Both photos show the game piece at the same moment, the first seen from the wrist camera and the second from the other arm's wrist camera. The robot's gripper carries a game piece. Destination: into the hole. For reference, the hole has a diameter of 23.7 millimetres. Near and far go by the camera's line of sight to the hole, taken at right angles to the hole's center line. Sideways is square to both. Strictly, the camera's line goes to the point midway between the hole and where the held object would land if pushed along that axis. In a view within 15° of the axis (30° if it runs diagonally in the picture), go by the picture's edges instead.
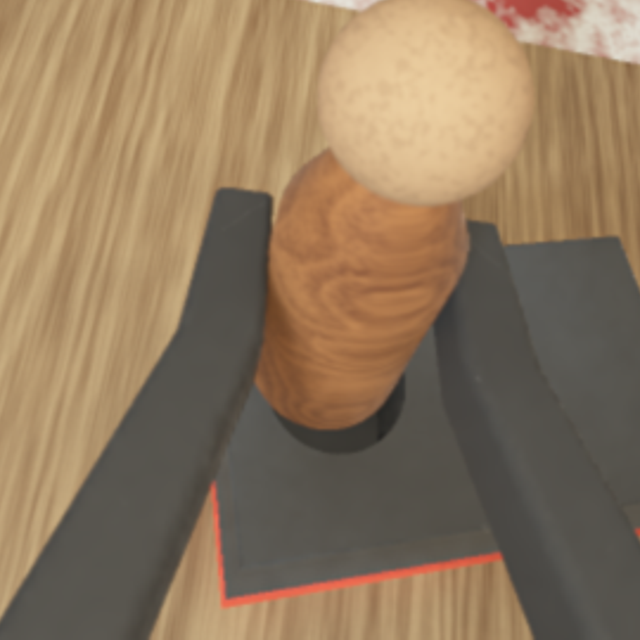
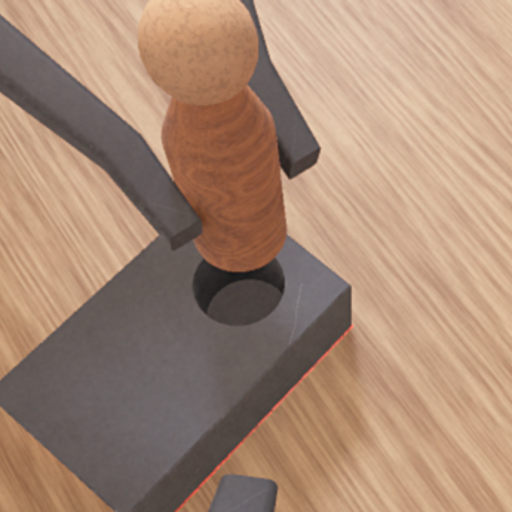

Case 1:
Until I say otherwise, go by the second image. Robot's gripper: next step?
Shift the game piece 3.7 mm left and 4.5 mm closer to the camera. Then push it straight in.
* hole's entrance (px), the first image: (336, 380)
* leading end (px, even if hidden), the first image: (323, 352)
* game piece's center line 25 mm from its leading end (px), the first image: (352, 279)
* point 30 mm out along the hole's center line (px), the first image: (373, 305)
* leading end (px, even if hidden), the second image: (240, 230)
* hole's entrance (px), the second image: (238, 283)
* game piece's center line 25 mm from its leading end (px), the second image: (227, 172)
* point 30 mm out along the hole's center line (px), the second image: (222, 226)
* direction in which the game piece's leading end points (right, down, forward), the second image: [-0.07, 0.34, 0.94]
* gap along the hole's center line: 18.3 mm
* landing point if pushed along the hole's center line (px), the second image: (249, 265)
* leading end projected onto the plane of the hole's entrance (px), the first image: (305, 394)
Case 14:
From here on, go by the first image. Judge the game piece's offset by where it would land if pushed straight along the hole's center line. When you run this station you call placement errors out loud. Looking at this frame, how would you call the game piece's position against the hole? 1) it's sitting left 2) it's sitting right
1
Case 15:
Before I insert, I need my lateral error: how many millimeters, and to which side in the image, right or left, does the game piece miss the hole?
3.6 mm, left
